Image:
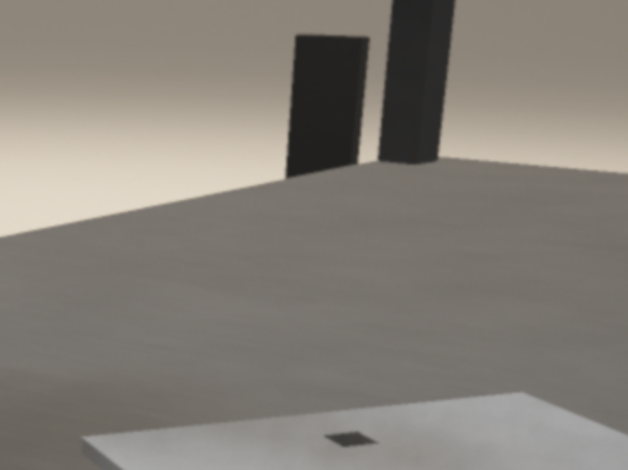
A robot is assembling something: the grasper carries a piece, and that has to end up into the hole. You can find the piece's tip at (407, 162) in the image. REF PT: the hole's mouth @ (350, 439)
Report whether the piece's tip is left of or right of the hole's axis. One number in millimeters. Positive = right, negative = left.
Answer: 6

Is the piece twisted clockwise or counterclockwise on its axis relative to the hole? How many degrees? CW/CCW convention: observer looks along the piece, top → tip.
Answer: 27.1 degrees counterclockwise

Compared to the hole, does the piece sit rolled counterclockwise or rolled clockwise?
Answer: Counterclockwise

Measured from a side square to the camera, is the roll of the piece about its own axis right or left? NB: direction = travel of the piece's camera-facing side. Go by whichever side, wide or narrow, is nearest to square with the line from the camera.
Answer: Left
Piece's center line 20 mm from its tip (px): (417, 62)
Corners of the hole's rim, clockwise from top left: (321, 435), (357, 431), (379, 443), (343, 447)
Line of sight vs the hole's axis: 72.9 degrees
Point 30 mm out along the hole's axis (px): (363, 309)
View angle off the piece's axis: 84.0 degrees
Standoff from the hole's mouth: 62 mm
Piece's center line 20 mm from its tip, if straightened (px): (418, 62)
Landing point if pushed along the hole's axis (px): (378, 438)
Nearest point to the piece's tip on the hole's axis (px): (377, 161)
